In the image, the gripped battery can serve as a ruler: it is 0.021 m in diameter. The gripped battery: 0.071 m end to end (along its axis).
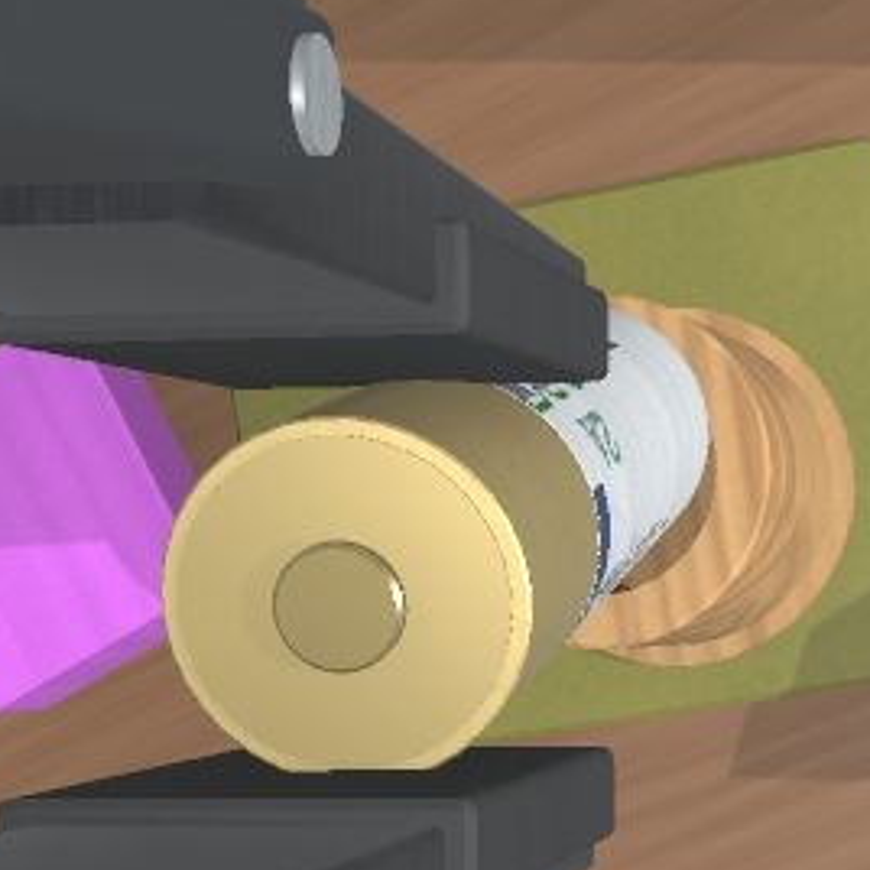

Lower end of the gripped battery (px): [584, 430]
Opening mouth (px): [595, 471]
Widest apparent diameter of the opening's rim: 249 px
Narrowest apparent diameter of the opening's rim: 238 px
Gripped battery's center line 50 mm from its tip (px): [433, 539]
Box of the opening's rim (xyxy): [476, 347, 716, 595]
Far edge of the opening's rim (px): [479, 445]
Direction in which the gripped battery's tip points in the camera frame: [0.08, -0.20, 0.98]
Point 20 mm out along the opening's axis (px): [520, 456]
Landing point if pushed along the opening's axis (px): [607, 436]
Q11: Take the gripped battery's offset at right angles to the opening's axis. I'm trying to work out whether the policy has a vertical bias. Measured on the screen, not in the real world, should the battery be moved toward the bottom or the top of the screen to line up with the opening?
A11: Bottom
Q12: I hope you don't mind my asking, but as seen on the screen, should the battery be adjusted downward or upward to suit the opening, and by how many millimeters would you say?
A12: Downward, 3.1 mm
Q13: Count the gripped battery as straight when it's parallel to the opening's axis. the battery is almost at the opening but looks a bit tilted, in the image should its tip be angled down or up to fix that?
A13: its tip should be angled down.
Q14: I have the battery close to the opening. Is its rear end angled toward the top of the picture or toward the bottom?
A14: Bottom
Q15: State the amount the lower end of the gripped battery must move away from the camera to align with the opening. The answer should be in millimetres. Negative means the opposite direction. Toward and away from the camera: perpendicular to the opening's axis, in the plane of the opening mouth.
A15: 0.4
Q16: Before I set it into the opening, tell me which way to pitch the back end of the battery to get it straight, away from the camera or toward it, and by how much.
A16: Away from the camera by 8°
